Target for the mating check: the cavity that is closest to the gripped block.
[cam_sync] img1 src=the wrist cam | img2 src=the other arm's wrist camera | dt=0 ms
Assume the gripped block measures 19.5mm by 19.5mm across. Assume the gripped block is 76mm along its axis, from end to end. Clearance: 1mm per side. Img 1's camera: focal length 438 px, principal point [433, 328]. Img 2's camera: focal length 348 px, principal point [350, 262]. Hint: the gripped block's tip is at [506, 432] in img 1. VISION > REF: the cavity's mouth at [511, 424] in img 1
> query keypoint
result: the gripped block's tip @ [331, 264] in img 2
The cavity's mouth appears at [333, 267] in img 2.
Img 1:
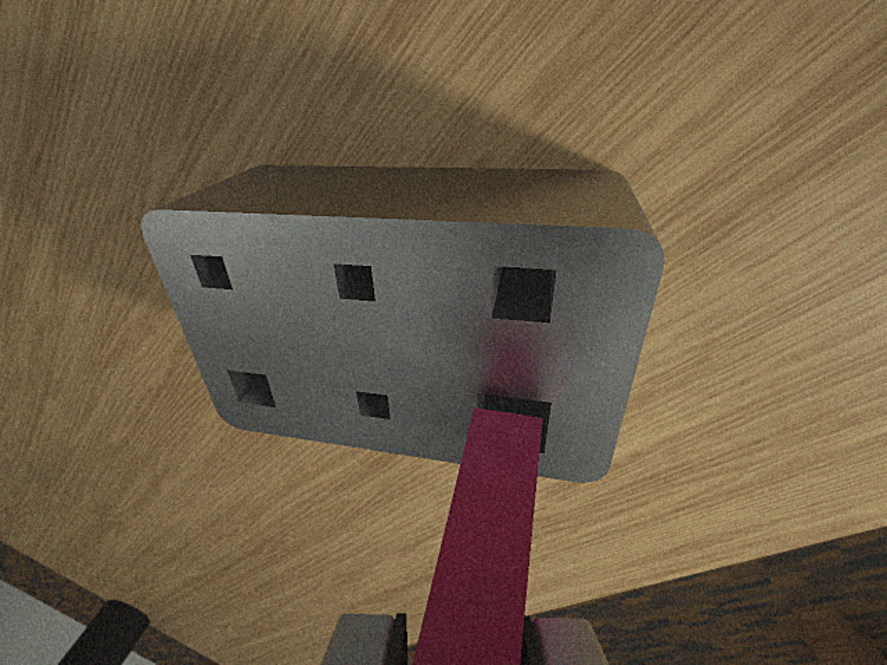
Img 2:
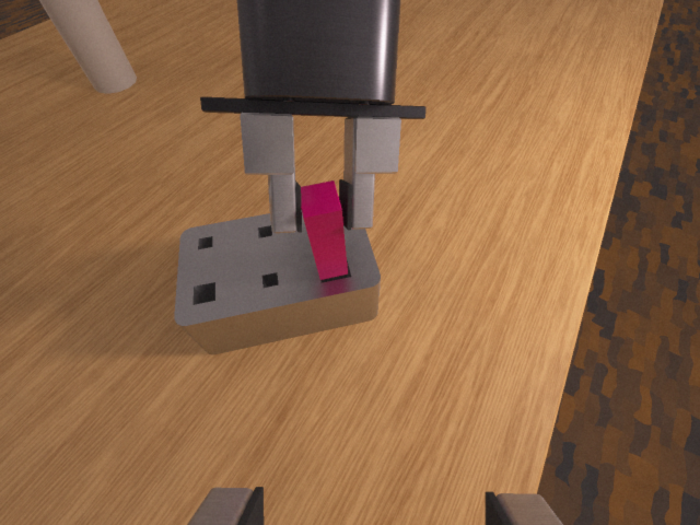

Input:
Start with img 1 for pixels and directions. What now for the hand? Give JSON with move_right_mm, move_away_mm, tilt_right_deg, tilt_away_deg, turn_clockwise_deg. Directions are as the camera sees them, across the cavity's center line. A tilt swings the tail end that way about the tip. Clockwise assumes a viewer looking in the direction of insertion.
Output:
{"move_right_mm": 1.3, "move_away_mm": 0.0, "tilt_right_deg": 2, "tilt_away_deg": -8, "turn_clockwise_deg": 0}
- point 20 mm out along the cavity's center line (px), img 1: [505, 477]
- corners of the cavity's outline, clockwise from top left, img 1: [477, 393], [551, 402], [544, 453], [476, 443]
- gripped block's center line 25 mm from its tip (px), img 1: [494, 510]
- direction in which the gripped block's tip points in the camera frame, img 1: [0.25, -0.64, 0.72]
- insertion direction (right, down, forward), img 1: [0.22, -0.54, 0.81]
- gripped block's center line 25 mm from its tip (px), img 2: [328, 247]
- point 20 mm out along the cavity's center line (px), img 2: [331, 250]
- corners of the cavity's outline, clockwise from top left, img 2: [316, 258], [345, 252], [351, 276], [321, 283]
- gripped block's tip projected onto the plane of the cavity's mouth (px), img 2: [331, 267]
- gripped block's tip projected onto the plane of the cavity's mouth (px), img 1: [507, 423]
